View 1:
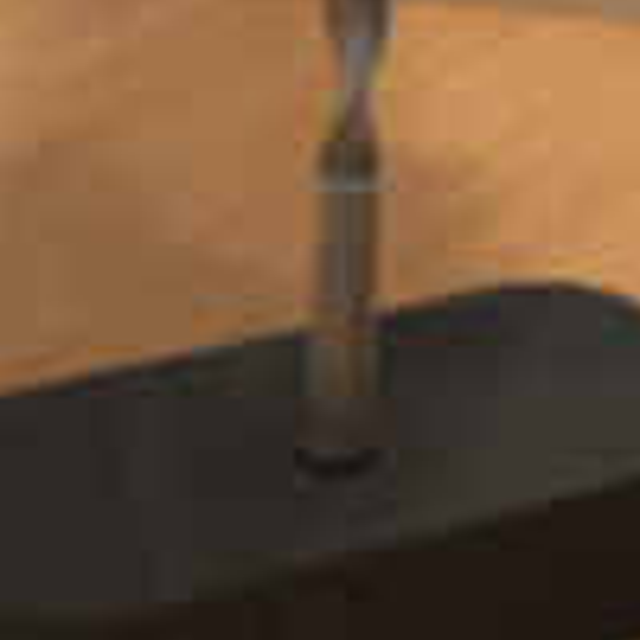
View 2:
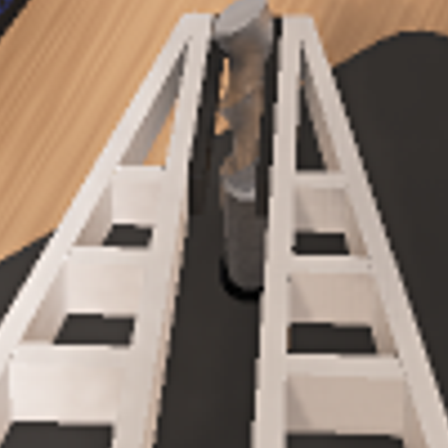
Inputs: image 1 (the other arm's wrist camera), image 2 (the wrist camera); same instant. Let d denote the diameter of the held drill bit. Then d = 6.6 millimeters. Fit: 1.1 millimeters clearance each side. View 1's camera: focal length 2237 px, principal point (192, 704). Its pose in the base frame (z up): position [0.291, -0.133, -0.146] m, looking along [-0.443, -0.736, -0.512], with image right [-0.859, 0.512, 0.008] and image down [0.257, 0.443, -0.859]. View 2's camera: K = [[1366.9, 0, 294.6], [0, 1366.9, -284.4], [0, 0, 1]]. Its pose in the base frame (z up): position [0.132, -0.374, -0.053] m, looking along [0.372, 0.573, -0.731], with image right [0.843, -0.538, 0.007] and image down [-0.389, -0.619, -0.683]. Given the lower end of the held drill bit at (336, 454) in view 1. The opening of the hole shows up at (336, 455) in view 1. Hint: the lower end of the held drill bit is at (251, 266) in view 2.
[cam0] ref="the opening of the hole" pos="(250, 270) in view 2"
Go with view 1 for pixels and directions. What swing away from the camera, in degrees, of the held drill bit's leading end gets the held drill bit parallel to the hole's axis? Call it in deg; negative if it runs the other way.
0
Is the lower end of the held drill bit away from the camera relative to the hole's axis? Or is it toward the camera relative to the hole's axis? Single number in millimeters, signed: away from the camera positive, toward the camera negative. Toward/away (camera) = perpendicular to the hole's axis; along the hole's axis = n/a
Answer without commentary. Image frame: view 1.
-0.4
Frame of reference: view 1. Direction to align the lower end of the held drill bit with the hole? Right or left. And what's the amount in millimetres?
right, 0.1 mm
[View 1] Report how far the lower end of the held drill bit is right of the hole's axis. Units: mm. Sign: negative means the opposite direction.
-0.1
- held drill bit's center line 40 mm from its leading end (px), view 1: (353, 72)
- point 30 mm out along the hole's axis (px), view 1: (349, 177)
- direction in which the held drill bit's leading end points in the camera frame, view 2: [-0.01, 0.68, 0.73]
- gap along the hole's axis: 0.3 mm
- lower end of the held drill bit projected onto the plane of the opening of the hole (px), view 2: (251, 267)
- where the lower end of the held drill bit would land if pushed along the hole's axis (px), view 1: (336, 457)
